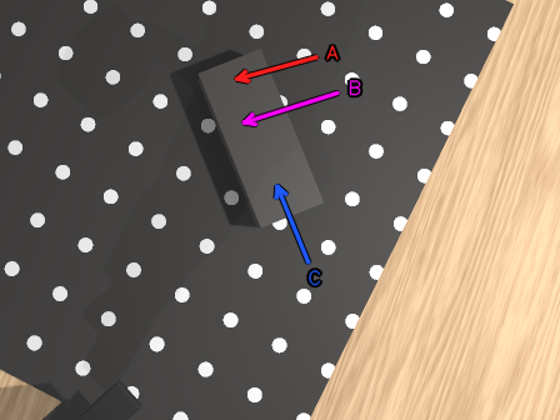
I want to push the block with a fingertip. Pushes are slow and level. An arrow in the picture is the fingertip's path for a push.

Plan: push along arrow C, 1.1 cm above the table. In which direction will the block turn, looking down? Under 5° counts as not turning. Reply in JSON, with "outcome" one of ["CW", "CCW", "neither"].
{"outcome": "neither"}
